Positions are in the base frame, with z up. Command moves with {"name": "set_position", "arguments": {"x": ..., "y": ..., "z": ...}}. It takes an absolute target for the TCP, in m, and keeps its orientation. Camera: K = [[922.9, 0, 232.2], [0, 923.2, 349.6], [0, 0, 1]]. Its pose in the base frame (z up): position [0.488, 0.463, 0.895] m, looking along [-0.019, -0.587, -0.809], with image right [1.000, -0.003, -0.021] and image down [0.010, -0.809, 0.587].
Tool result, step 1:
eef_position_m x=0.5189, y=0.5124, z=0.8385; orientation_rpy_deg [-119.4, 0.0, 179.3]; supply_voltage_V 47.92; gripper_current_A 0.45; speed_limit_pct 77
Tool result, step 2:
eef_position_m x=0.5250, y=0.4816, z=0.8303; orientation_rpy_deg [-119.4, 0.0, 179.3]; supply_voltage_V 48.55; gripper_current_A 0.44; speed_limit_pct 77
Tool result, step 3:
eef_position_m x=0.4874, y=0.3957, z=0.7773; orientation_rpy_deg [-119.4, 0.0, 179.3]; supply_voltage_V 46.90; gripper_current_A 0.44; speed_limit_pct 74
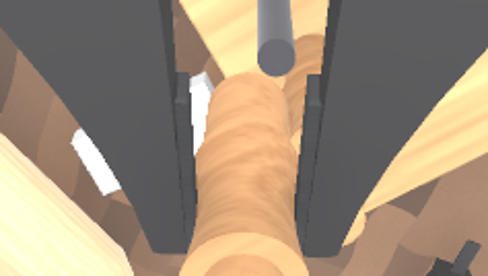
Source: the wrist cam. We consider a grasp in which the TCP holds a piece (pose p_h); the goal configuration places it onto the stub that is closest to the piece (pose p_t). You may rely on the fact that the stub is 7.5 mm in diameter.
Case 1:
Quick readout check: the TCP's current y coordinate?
0.3957
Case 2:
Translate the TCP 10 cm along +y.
{"name": "set_position", "arguments": {"x": 0.4874, "y": 0.4957, "z": 0.7773}}
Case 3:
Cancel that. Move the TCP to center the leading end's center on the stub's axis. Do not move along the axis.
{"name": "set_position", "arguments": {"x": 0.4928, "y": 0.3956, "z": 0.7773}}
